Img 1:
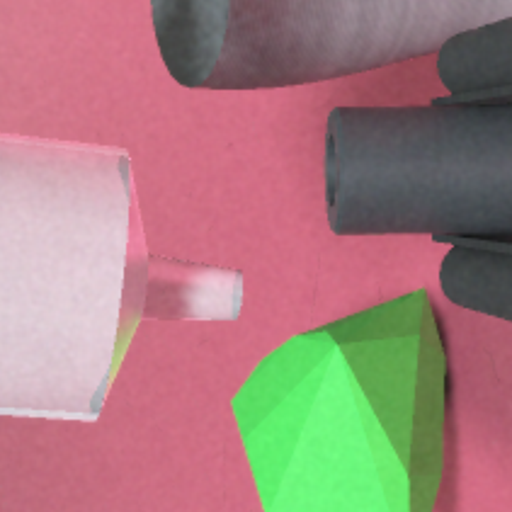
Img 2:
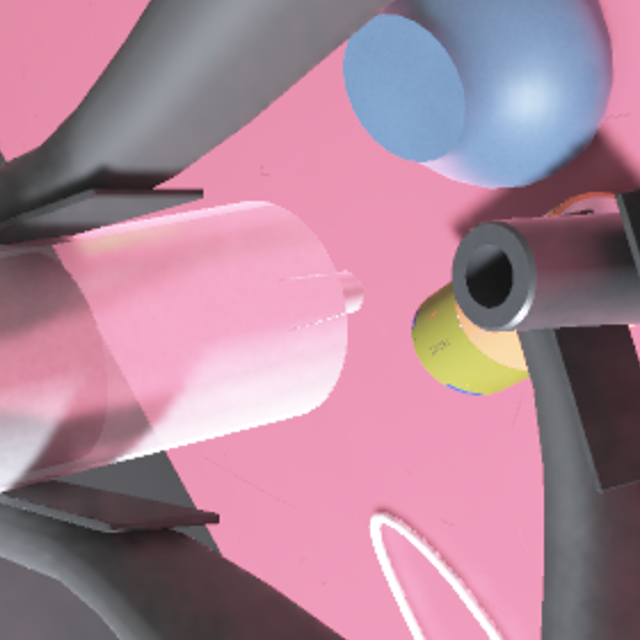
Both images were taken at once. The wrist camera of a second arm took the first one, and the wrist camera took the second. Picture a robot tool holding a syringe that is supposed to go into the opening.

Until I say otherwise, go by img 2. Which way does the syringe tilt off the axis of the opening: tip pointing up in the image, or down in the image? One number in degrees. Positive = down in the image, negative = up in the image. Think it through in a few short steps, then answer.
Tip at (347, 291)
30 mm back along its center line: (115, 342)
If it were straight, that would be at (91, 308)
The difference has a component of 34.6 px down in the image
At about 9.64 px/mm, that's 34.6 / 9.64 = 3.6 mm
Its back end leans asin(3.6 / 30) = 7° that way, so its tip points up in the image
Answer: -7

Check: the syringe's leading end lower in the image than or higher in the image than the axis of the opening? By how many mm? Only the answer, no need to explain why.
lower, 0.6 mm

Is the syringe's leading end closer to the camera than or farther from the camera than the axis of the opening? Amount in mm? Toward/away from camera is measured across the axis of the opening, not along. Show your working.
Img 2: tip at (347, 291), opening at (488, 276)
Img 1: tip at (237, 295), opening at (331, 170)
Let g be the gap along the axis, d the offset away from img 2's camera, and s the offset downward in img 2
s ≈ 0.6 mm
In img 2 it looks 13.5 mm out along the axis: 0.76 g + 0.65 d = 13.5
In img 1 it looks 11.0 mm across the axis (down is positive): 0.99 d + 0.15 s = 11.0
Solving: g = 8.3 mm, d = 11.0 mm
Answer: farther, 11.0 mm

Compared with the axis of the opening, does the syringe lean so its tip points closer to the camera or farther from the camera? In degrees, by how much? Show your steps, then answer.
If it were straight, the syringe would be seen about 55° from end-on
It's seen about 47° from end-on
Its back end leans 55 - 47 = 8° closer to the camera, so its tip points farther from the camera
Answer: farther, 8°
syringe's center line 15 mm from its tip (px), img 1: (66, 278)
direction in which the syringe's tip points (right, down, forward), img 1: [0.97, 0.12, 0.23]
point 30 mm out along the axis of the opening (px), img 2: (218, 293)
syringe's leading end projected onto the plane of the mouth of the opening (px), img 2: (415, 287)
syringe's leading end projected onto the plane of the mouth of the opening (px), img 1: (331, 293)

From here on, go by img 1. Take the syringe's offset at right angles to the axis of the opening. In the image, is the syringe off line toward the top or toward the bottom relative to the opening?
Toward the bottom

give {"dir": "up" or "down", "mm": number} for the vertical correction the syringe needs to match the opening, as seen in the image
{"dir": "up", "mm": 10.9}
